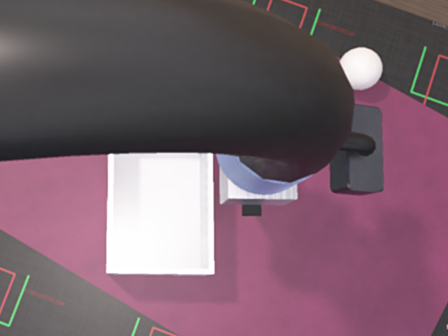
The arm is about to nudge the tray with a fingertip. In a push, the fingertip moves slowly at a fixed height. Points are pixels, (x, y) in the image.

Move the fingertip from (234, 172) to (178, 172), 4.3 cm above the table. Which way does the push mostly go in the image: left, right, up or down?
left

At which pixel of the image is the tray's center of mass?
(157, 200)

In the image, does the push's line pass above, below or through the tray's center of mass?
Above it

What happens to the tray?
It slides, and turns counterclockwise by about 10° (seen from above).
